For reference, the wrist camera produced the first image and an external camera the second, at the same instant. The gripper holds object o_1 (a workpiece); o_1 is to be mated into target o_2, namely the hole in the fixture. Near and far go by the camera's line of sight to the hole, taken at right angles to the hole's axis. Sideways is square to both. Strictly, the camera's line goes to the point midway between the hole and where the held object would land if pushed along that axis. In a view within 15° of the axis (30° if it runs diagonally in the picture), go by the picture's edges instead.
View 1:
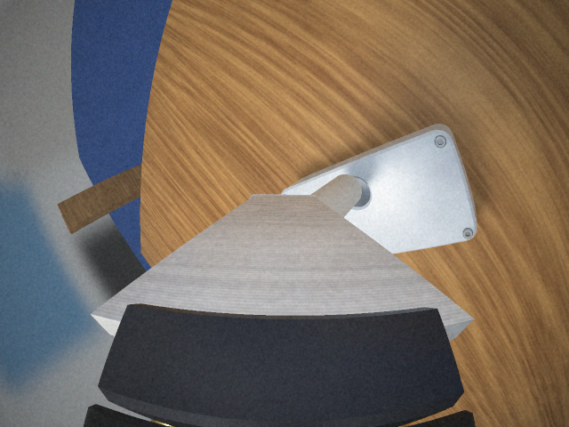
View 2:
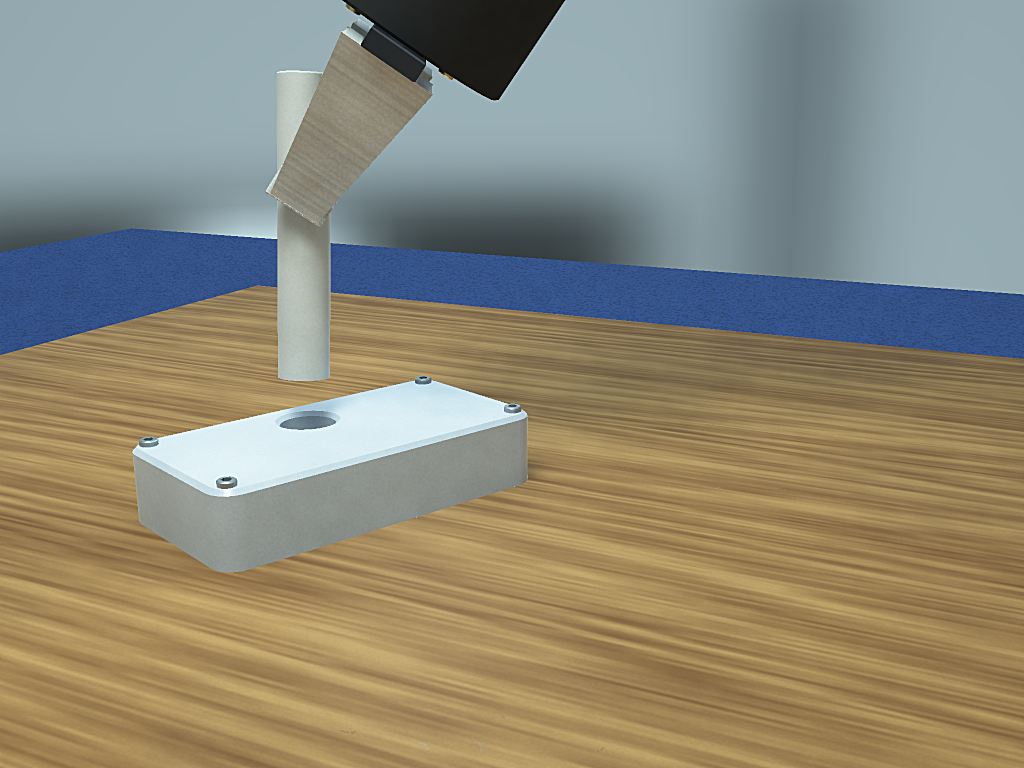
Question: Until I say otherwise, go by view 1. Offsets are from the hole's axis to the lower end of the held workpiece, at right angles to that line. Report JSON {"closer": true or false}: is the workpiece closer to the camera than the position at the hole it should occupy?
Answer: {"closer": true}

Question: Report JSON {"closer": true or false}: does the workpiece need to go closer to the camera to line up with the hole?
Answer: {"closer": false}

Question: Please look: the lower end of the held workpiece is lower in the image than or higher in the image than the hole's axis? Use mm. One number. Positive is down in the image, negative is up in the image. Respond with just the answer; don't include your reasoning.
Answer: -4.2

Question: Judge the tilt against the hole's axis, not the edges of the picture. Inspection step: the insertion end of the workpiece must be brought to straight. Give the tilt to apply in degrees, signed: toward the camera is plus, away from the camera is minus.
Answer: 6°

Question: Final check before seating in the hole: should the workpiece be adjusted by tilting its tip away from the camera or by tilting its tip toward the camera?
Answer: It should be adjusted by tilting its tip 6° toward the camera.
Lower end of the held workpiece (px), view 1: (346, 190)
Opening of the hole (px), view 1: (354, 193)
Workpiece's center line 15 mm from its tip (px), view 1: (335, 200)
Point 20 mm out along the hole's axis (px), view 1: (339, 209)
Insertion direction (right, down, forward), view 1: [0.59, -0.45, 0.67]
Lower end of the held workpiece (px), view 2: (304, 376)
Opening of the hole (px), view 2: (307, 420)
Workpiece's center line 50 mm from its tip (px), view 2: (303, 216)
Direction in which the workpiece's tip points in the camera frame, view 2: [-0.03, 0.99, 0.16]
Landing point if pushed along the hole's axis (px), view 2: (306, 413)
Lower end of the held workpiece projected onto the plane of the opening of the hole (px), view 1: (354, 181)
